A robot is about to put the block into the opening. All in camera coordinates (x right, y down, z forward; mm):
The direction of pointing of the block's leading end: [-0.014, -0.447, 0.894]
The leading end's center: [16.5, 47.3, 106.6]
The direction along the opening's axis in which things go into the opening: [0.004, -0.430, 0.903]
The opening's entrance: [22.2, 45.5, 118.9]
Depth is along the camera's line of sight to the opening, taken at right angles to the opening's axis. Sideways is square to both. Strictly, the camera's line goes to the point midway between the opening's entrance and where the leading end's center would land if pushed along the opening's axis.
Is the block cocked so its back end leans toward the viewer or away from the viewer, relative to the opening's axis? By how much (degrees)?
Away, 1°
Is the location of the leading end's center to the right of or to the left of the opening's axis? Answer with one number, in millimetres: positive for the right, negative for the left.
-4.8
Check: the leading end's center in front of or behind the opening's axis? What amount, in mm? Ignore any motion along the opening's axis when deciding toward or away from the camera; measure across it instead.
In front, 4.8 mm
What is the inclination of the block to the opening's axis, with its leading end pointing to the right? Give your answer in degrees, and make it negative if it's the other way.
-1
